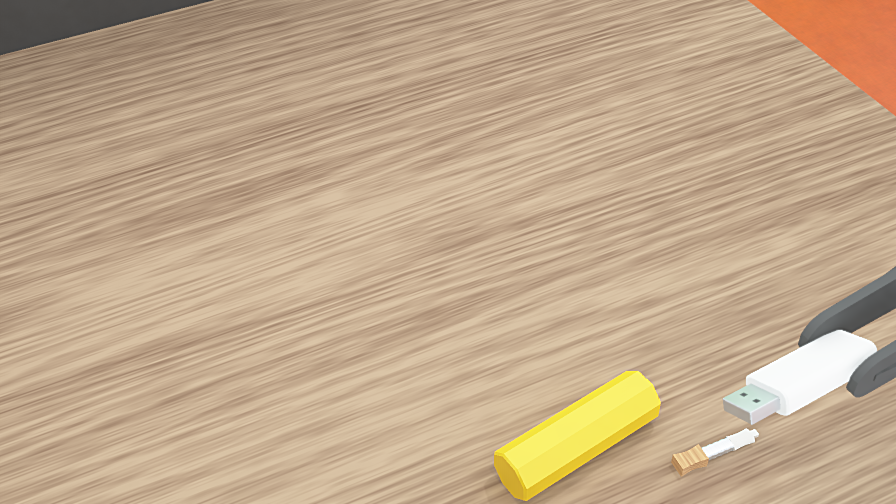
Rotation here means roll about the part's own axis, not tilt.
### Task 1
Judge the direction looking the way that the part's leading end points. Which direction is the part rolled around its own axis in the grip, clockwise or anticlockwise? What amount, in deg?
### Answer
Clockwise, 25°
